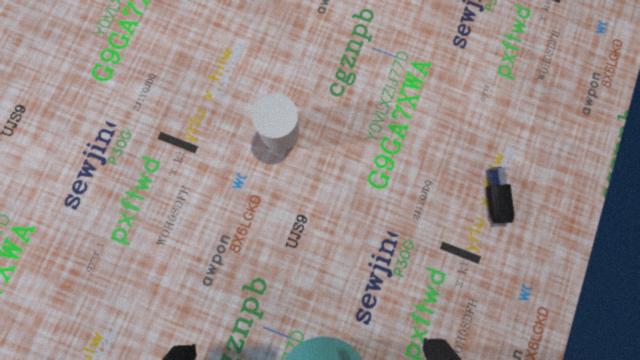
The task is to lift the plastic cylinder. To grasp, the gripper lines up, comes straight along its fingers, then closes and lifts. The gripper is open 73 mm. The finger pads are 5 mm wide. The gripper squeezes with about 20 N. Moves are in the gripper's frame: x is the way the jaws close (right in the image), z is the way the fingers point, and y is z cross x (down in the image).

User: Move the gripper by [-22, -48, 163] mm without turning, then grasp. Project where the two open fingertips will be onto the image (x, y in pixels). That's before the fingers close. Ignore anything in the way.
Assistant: [233, 125] and [327, 125]

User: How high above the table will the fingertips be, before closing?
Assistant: 28 mm

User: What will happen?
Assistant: It's held firmly, and lifts cleanly.
